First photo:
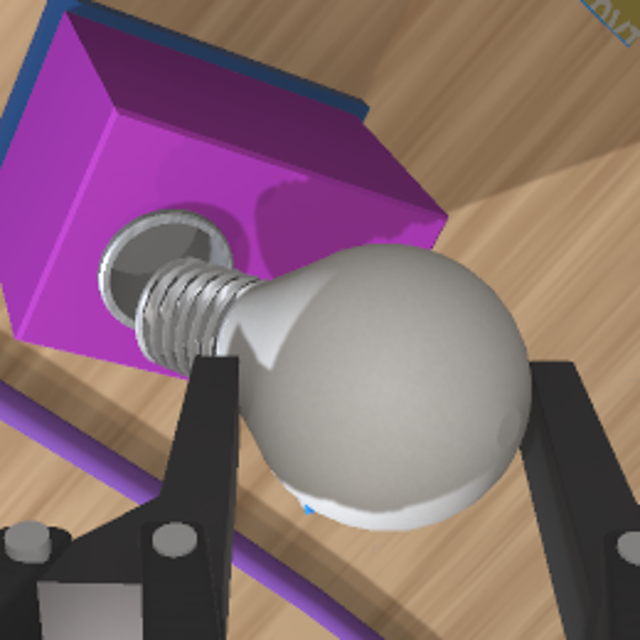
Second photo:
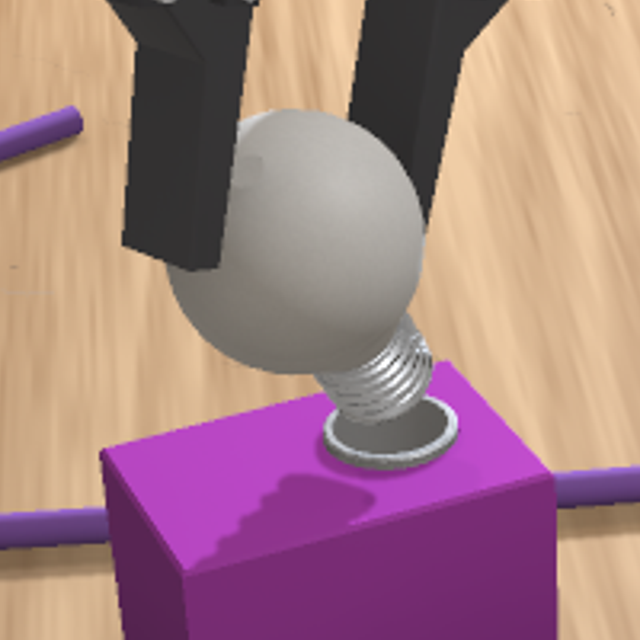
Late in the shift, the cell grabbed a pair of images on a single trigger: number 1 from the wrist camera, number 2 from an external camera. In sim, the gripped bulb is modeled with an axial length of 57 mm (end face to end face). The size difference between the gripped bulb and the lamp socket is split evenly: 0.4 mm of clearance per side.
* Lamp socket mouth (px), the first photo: [168, 276]
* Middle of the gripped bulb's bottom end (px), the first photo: [173, 310]
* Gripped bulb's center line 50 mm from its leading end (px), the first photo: [462, 412]
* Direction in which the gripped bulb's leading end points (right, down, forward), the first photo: [-0.76, -0.22, 0.62]
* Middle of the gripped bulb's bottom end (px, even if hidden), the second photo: [382, 377]
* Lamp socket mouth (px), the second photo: [389, 424]
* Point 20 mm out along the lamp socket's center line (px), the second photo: [383, 307]
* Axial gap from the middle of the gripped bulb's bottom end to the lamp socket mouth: 7.1 mm
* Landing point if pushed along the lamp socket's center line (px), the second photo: [385, 418]
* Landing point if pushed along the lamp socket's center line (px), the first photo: [162, 286]

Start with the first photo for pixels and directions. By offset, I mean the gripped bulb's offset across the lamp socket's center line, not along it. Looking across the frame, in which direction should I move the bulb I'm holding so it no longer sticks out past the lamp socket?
To the right.

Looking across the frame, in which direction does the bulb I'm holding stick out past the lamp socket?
To the left.

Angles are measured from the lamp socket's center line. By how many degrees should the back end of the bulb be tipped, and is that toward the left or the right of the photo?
33°, toward the left.

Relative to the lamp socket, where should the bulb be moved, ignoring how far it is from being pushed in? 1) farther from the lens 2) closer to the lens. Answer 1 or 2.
2

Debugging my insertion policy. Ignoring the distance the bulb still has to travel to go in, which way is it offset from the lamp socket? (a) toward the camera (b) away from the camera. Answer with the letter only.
b

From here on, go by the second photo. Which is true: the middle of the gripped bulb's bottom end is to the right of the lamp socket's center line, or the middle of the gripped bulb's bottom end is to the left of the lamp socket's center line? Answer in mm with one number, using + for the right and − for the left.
-0.7

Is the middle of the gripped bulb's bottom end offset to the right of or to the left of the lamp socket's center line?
Left
